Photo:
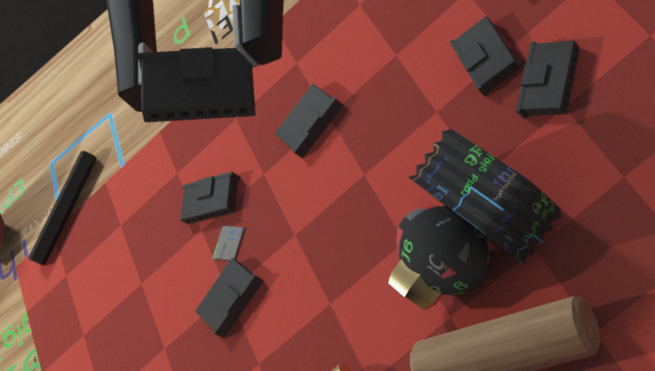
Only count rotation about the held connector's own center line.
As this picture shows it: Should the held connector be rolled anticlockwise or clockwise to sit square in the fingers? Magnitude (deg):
28° anticlockwise
